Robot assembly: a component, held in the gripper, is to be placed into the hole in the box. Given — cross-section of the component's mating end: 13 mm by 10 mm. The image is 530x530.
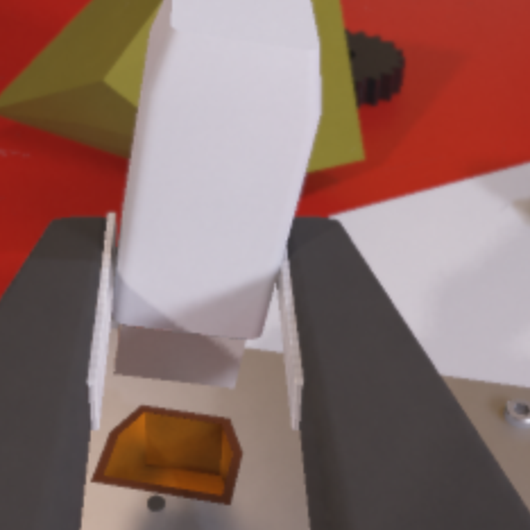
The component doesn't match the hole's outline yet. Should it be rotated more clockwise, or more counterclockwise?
It should be rotated more clockwise.

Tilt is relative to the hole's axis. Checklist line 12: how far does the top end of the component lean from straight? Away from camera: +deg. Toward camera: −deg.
-3°

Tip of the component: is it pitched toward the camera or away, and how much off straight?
Away, 3°

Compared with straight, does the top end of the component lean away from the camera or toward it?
toward

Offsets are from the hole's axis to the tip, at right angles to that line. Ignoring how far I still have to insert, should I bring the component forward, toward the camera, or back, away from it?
I should bring it forward.

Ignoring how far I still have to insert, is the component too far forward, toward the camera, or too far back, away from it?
It's too far back.

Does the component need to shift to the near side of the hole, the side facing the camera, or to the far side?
near

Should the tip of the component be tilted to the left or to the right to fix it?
The tip should be tilted to the right.

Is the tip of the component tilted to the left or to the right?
The tip is tilted to the left.

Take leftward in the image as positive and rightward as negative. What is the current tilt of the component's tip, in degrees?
9°
